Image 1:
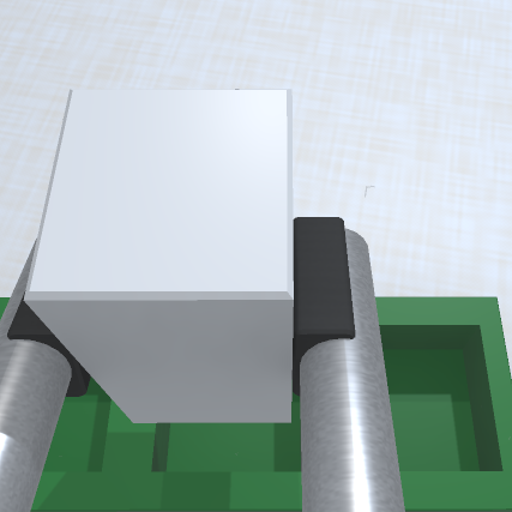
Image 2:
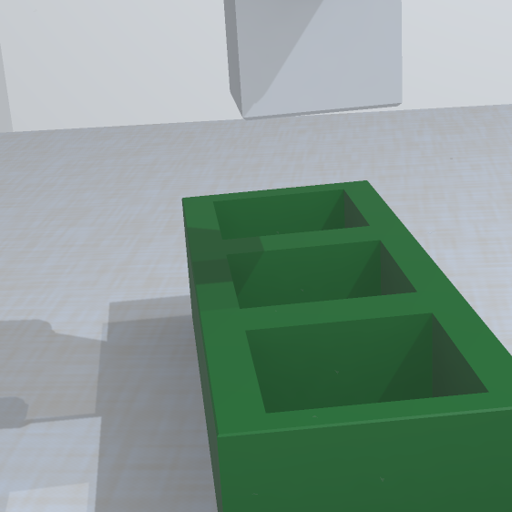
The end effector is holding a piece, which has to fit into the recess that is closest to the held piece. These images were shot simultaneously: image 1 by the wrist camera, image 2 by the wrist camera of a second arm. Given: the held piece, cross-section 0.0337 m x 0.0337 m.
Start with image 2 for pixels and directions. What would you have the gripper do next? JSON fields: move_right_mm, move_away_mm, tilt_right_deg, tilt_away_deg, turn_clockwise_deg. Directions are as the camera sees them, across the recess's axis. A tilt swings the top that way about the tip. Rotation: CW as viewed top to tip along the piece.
{"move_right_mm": -0.6, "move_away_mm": -0.2, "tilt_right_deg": 0, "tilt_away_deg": 0, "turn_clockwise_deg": 0}
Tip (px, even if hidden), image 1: (216, 346)
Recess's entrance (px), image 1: (230, 394)
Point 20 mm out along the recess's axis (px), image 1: (224, 374)
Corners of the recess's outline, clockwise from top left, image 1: (165, 325), (300, 325), (302, 471), (151, 471)
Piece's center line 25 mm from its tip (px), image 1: (205, 306)
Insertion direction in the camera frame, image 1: [0.00, 0.53, 0.85]
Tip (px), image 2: (310, 100)
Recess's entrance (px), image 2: (314, 271)
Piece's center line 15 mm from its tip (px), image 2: (307, 31)
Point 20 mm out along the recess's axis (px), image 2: (311, 190)
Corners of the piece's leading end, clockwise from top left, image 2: (233, 95), (367, 82), (397, 106), (246, 120)
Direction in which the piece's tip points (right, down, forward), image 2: [0.09, 0.92, 0.38]
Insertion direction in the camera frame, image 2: [0.09, 0.92, 0.38]
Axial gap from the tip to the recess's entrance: 40.7 mm
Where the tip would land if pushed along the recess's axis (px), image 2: (317, 271)
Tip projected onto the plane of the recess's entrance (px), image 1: (229, 392)
